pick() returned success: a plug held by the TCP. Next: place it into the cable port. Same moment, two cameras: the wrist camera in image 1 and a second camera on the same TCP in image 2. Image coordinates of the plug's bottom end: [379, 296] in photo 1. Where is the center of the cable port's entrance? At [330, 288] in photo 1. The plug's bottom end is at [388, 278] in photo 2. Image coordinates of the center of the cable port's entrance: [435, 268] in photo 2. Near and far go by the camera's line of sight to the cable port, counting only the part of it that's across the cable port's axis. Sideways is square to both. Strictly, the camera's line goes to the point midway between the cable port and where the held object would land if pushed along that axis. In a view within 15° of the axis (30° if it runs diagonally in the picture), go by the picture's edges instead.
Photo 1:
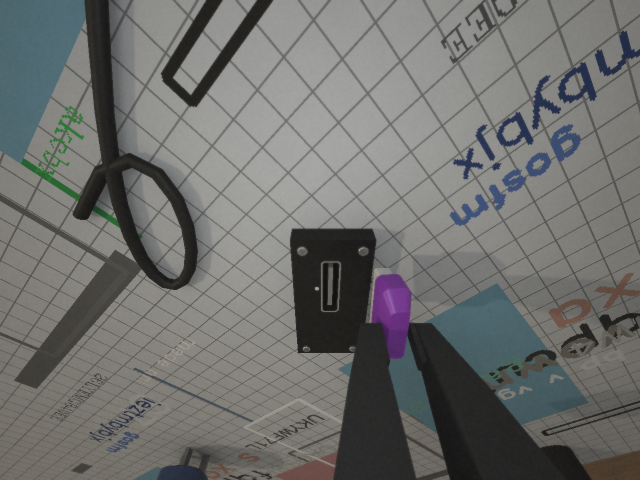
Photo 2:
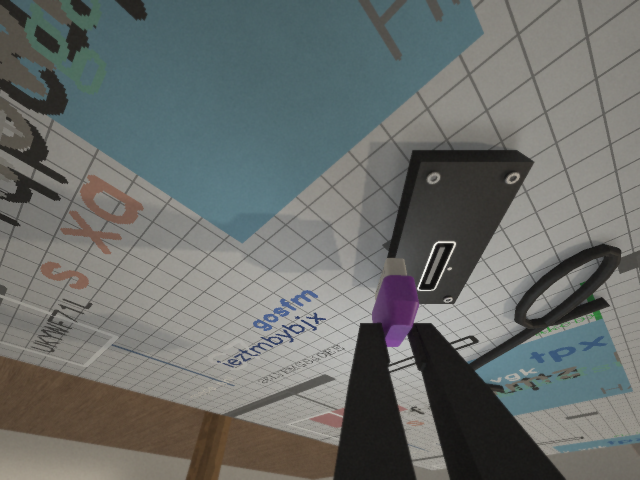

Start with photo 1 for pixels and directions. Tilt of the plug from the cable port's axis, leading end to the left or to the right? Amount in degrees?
left, 5.0 degrees

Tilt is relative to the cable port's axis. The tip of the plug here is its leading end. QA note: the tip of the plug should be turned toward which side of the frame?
Right
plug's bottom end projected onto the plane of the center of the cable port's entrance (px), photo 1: [376, 287]
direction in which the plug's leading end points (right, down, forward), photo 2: [0.06, -0.76, 0.65]
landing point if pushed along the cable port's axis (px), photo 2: [385, 268]
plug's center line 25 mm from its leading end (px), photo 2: [395, 332]
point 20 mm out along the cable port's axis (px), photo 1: [331, 319]
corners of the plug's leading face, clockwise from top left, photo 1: [374, 268], [390, 267], [383, 322], [369, 322]
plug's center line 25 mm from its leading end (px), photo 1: [396, 333]
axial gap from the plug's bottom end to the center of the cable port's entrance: 6.1 mm

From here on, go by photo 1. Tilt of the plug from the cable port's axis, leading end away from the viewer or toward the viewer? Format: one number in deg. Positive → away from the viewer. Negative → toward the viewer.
8.0
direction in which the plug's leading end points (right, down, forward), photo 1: [-0.06, -0.39, 0.92]

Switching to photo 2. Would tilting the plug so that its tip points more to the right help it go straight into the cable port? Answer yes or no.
no

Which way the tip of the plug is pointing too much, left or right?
It points too much to the right.
